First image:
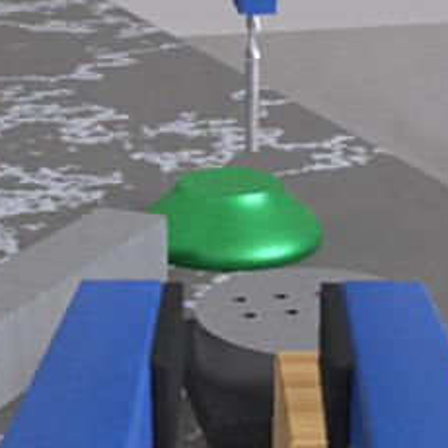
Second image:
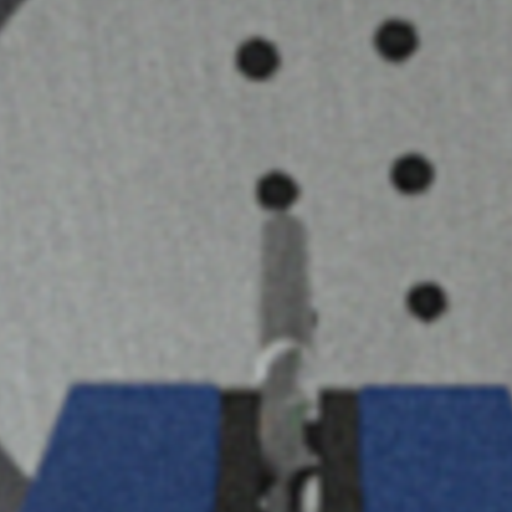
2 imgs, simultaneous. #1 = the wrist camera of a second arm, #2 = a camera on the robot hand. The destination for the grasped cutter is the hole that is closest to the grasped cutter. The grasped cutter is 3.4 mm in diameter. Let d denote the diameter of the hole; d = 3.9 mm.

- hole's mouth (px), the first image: (248, 315)
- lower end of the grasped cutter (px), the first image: (251, 151)
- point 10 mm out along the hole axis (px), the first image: (249, 280)
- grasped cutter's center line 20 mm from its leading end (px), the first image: (252, 74)
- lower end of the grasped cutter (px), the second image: (283, 236)
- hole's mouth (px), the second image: (258, 59)
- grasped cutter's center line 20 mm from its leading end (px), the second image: (286, 344)
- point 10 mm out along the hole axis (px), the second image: (255, 90)
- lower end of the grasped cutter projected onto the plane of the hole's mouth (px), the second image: (289, 66)
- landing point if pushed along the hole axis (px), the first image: (250, 311)

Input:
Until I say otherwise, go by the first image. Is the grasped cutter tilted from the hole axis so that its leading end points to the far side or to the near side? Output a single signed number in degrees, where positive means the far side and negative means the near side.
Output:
-1

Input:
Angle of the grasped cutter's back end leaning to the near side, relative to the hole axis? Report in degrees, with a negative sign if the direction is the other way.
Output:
-1

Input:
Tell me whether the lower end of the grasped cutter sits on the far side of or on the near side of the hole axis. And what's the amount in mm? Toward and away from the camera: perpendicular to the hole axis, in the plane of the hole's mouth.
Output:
2.7 mm to the far side

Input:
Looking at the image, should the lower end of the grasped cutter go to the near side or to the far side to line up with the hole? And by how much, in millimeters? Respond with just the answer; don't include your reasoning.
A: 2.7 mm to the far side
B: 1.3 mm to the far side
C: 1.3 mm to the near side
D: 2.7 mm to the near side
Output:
D
